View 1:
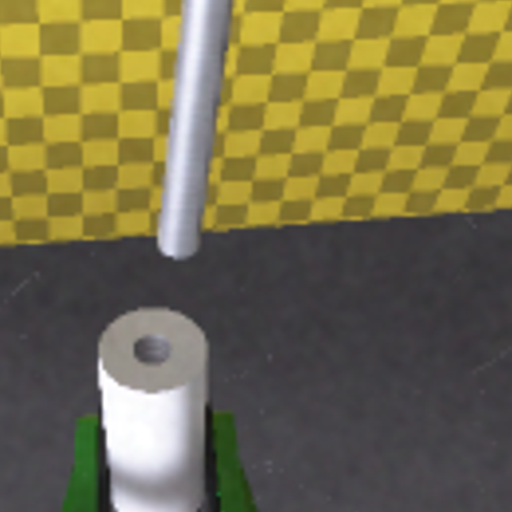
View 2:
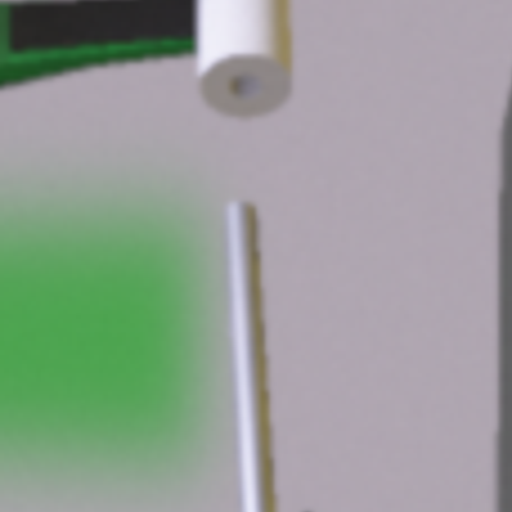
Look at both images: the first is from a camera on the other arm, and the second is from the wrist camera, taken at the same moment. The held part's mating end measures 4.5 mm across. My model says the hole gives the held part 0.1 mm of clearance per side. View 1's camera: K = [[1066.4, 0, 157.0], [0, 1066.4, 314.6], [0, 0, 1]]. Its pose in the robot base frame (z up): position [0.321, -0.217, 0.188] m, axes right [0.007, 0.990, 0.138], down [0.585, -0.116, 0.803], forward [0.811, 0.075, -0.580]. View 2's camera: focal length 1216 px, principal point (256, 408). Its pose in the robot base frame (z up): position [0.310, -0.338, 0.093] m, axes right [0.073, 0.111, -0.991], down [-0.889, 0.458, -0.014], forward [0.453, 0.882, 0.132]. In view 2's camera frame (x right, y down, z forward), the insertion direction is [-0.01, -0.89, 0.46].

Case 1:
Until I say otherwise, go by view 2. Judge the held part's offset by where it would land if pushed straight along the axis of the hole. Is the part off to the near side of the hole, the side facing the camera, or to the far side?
far
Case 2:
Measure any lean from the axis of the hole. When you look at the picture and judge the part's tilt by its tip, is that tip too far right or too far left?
The tip is too far left.
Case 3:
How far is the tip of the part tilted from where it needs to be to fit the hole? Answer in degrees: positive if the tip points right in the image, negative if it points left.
-2.5°
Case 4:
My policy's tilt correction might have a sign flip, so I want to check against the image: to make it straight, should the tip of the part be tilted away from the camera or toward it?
The tip should be tilted away from the camera.
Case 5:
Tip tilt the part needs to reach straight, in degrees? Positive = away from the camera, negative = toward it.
+5.6°
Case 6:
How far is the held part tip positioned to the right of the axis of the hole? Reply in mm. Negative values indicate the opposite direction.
-1
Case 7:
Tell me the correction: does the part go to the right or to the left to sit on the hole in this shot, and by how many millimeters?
To the right, 1 millimeter
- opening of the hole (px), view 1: (152, 349)
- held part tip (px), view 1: (178, 243)
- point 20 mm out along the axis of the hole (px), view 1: (148, 230)
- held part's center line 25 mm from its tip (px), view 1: (204, 36)
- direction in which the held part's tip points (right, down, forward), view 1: [-0.08, 0.68, 0.73]
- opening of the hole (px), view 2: (245, 86)
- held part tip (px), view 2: (240, 210)
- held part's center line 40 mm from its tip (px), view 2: (256, 493)
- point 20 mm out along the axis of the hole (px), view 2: (247, 202)
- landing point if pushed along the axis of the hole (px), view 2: (239, 102)
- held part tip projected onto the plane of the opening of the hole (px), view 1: (179, 354)
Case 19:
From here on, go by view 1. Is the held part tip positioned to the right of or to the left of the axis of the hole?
right
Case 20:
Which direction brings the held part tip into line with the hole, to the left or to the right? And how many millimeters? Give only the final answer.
left, 3 mm
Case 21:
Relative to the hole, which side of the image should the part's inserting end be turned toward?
Right
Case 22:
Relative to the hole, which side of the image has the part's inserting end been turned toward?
Left
